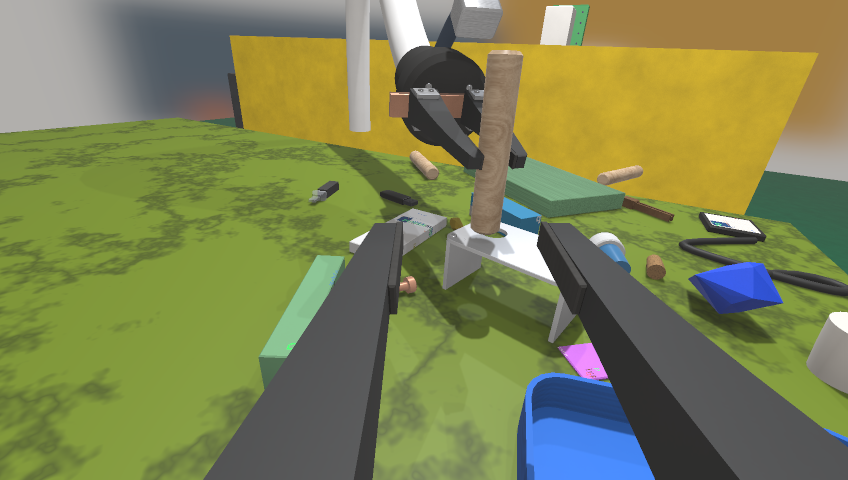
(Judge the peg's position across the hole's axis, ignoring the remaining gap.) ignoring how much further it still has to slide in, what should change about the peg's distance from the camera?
make it farther

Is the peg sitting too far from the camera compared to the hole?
No

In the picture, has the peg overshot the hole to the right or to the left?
It has overshot to the left.

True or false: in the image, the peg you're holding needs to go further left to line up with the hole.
False
